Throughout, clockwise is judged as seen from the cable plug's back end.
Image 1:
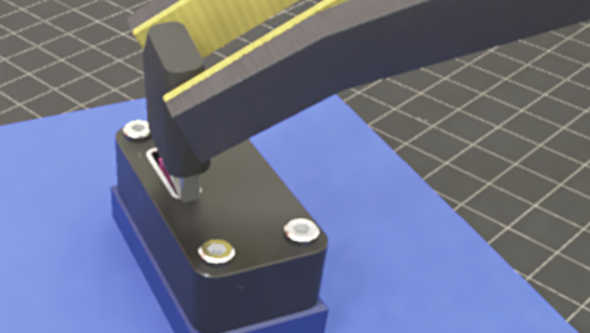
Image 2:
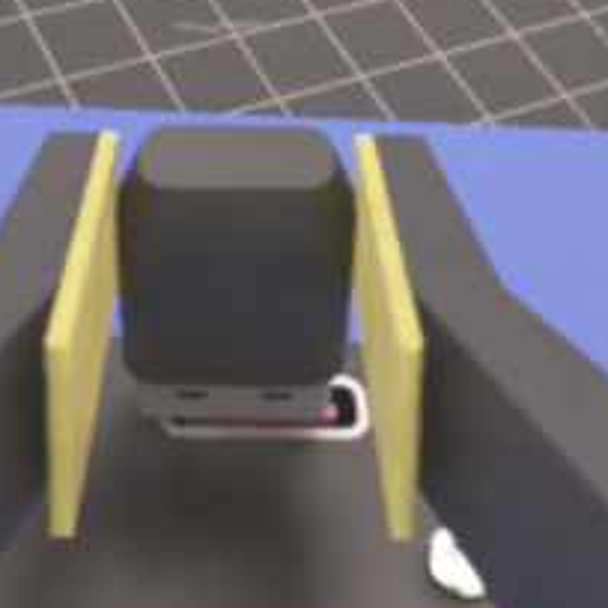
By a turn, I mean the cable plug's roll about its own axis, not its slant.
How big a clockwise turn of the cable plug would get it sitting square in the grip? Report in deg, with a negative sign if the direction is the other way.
0
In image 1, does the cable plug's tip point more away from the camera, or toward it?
away
